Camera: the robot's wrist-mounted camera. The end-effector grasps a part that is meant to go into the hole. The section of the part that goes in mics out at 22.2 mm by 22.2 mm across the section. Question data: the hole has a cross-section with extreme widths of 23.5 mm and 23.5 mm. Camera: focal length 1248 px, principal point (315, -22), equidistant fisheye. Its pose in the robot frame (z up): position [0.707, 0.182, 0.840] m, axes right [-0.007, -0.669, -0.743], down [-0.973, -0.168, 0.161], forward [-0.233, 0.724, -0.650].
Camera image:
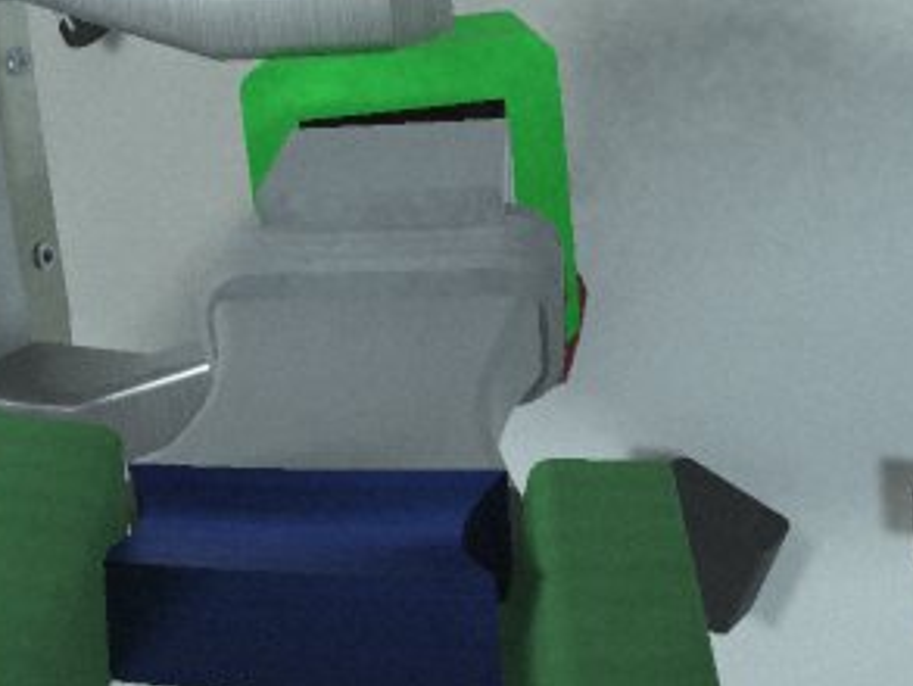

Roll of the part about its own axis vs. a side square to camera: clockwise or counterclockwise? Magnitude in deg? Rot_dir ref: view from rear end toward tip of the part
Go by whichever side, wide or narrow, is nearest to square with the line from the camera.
19° counterclockwise
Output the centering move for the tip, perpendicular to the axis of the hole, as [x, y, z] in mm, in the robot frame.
[-1.9, -0.4, 0.1]
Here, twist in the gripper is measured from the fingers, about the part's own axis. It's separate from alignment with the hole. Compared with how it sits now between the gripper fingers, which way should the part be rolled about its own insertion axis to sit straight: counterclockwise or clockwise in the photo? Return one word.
clockwise
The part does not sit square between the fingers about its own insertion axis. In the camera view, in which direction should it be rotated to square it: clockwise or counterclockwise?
Clockwise
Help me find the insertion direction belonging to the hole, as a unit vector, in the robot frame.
[-0.19, 0.68, -0.71]
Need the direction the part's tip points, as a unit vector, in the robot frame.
[0.04, 0.60, -0.80]
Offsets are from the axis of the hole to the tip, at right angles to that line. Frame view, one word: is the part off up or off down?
up
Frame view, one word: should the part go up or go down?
down
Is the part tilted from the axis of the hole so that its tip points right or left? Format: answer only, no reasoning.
right
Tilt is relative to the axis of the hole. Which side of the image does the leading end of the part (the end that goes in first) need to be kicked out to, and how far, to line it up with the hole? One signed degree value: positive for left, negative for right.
7°
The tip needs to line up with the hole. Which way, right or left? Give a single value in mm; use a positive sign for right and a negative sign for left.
0
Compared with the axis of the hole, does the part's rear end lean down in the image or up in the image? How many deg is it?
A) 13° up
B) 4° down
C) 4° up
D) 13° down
D
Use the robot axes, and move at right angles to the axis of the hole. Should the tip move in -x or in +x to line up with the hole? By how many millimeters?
2 mm -x
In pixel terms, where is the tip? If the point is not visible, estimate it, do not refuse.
(410, 218)
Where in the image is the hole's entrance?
(412, 210)
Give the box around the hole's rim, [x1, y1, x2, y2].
[298, 98, 523, 317]
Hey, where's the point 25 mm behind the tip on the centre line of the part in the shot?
(375, 344)
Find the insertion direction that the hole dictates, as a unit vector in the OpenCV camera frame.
[0.08, -0.04, 1.00]
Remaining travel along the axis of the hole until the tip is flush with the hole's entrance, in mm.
Can't tell exactly from nearly end-on: probably 2 to 17 mm. A side view would settle it.
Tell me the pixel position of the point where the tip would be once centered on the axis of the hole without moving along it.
(412, 235)
